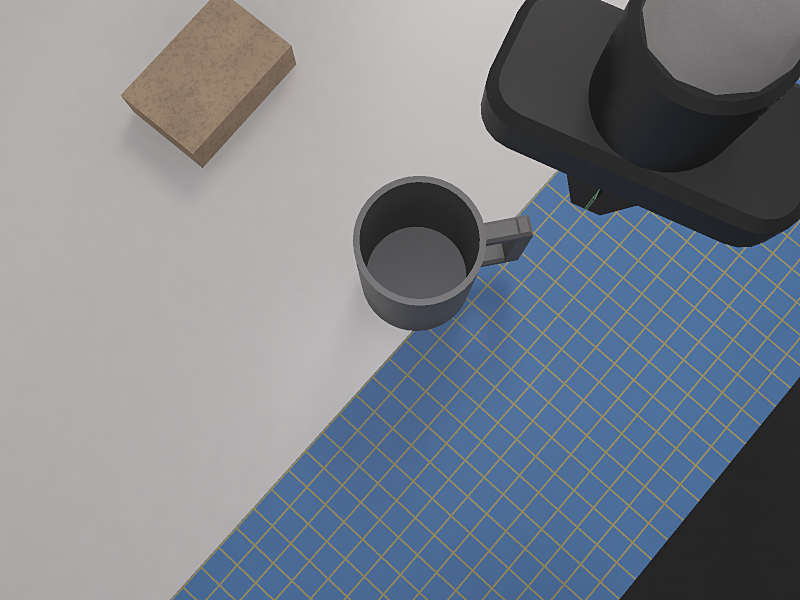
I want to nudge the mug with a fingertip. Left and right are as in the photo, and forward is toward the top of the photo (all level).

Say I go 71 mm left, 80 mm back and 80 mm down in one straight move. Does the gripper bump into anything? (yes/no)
no
